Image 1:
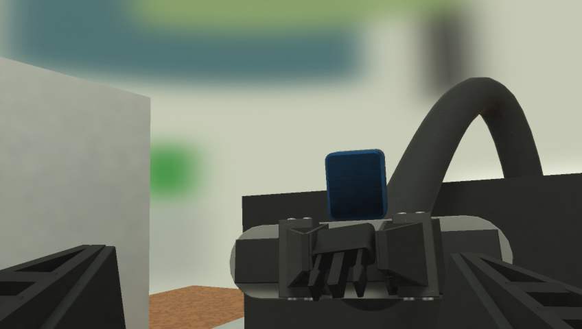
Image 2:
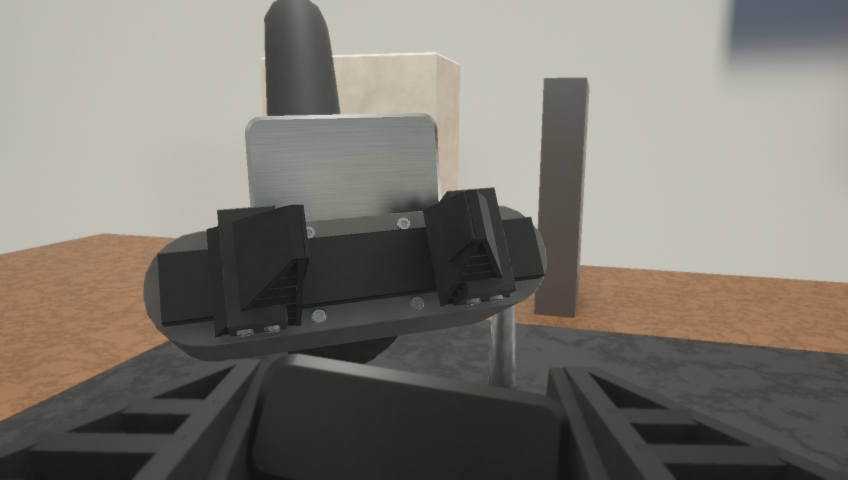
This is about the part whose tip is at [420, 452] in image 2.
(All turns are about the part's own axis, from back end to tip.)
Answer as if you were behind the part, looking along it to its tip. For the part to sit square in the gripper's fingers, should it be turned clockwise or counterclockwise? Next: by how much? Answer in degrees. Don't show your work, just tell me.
Counterclockwise, 8°
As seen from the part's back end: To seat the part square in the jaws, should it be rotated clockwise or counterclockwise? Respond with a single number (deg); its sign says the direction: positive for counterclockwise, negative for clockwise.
+8
